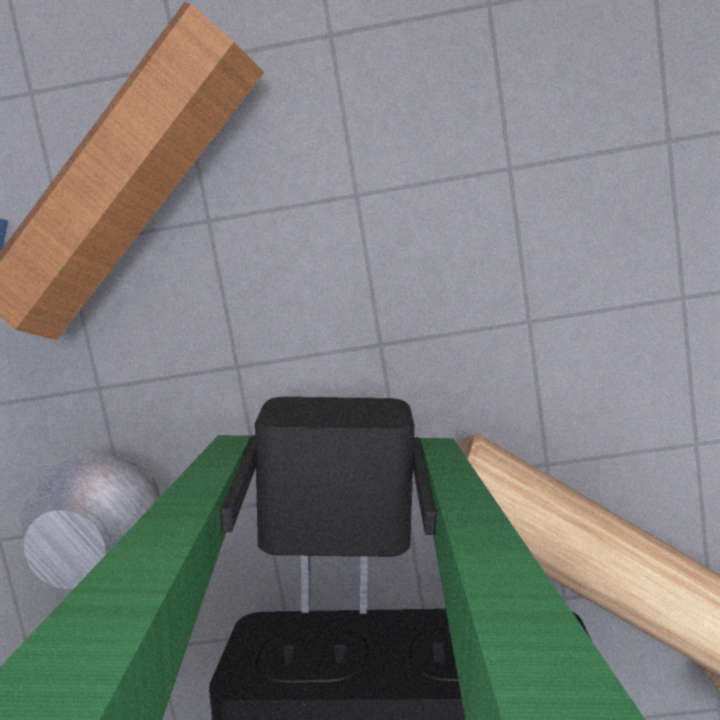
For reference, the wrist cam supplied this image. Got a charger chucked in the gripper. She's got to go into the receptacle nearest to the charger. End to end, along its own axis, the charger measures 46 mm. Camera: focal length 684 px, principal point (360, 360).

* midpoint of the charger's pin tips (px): (334, 605)
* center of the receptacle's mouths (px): (312, 654)
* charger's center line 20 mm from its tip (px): (335, 524)
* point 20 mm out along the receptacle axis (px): (307, 577)
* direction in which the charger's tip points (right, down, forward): [-0.01, 0.97, 0.25]
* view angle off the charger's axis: 56°
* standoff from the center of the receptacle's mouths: 18.2 mm
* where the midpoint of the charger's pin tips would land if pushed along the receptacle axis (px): (339, 679)

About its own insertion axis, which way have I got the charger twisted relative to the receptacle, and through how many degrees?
Counterclockwise, through 3 degrees.

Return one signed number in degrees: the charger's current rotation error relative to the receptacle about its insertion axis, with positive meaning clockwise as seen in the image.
-3

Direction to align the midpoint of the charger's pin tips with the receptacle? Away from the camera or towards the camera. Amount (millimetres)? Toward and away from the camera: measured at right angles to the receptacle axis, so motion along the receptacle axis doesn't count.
11.0 mm away

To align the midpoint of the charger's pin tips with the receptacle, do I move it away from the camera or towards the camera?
away

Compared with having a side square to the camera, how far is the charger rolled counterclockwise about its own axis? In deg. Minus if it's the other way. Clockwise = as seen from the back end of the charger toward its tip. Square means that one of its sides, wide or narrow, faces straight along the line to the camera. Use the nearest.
-2

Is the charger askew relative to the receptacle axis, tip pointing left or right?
left

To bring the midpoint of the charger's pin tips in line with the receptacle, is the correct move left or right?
left

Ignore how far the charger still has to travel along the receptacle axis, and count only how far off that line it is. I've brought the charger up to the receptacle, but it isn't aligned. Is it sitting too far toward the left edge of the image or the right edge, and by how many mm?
The right edge, 5.8 mm

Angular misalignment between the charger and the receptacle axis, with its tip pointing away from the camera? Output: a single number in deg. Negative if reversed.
5

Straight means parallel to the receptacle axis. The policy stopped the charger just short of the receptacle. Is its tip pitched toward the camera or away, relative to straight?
Its tip is pitched away from the camera.
